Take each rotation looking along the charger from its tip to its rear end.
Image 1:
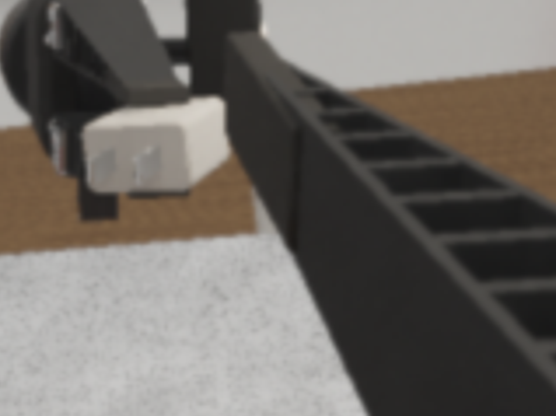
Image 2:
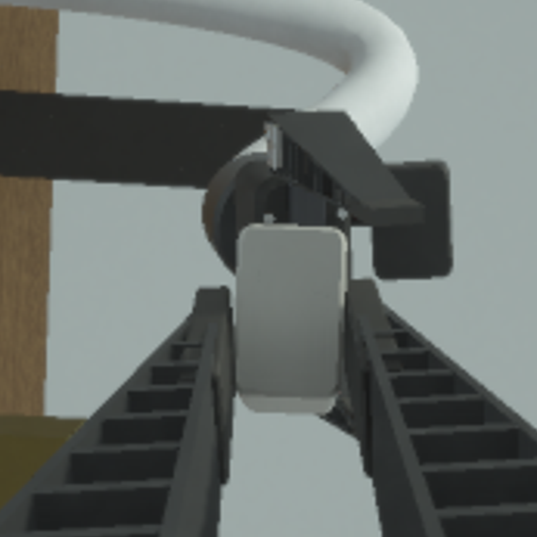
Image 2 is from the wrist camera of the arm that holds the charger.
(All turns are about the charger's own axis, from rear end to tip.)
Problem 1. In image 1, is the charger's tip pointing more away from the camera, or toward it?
Toward
